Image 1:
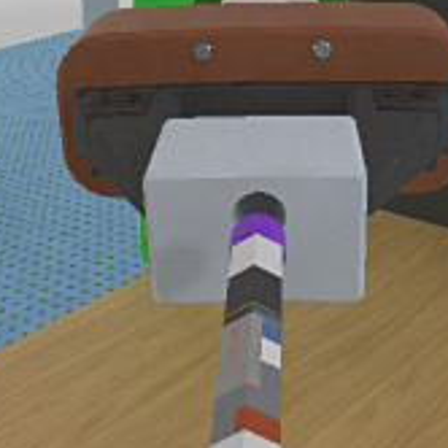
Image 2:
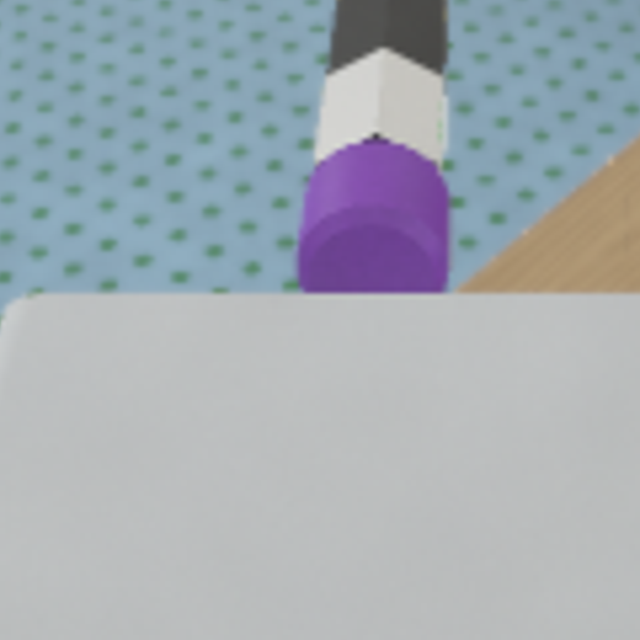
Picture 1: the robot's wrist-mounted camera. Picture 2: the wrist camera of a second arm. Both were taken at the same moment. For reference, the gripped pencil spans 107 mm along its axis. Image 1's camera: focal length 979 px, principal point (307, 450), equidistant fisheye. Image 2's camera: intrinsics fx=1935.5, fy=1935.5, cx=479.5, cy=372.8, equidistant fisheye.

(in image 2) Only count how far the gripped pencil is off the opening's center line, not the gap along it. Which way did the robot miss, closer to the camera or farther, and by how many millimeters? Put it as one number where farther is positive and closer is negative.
-1.3 mm
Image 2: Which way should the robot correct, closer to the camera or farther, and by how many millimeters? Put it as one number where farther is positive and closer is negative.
+1.3 mm
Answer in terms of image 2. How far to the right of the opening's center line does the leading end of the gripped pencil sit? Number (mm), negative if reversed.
-0.4
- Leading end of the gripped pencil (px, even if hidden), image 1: (258, 236)
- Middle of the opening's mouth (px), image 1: (259, 216)
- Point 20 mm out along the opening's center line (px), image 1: (256, 256)
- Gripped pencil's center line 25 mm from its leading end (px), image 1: (255, 294)
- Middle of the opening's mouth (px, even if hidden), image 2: (366, 412)
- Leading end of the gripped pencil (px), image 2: (371, 277)
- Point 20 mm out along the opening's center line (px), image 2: (379, 240)
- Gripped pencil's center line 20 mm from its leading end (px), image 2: (383, 132)
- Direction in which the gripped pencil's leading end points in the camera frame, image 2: [0.00, 0.61, -0.79]
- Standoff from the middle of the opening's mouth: 13.4 mm
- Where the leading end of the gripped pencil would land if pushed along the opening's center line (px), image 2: (362, 396)
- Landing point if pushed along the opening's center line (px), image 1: (260, 211)
